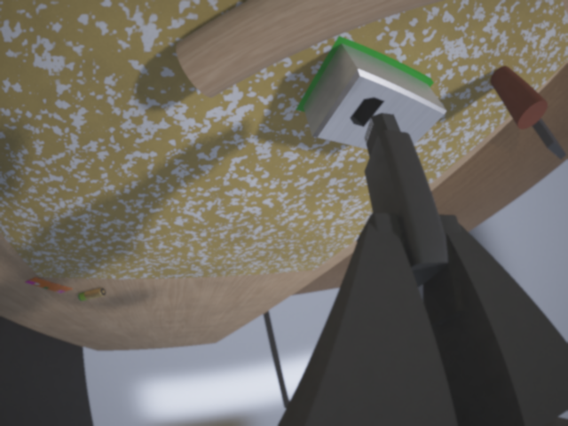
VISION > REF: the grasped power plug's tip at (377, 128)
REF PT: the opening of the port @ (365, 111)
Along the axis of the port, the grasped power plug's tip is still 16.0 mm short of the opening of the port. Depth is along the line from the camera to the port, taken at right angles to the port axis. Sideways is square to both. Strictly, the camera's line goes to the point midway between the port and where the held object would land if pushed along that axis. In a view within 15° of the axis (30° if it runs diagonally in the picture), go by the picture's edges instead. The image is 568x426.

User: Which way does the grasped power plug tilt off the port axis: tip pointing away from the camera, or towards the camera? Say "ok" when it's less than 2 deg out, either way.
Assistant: away

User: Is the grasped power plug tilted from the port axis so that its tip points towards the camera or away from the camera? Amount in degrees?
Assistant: 8 deg away

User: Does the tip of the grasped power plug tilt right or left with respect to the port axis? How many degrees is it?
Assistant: 5 deg right

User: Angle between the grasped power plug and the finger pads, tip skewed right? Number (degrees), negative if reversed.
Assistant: 0

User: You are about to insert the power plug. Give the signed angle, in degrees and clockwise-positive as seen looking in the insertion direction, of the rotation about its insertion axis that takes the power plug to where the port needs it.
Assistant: +20°

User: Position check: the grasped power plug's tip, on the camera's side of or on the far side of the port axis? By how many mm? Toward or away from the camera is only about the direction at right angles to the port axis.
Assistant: 6.8 mm to the camera's side

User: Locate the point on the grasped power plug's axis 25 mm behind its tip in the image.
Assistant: (395, 185)

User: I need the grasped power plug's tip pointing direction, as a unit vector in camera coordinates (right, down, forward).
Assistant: [0.00, -0.84, 0.54]

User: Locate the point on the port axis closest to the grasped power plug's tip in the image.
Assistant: (379, 140)

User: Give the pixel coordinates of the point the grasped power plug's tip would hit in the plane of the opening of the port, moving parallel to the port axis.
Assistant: (362, 99)

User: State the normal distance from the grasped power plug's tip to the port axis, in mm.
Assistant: 6.9
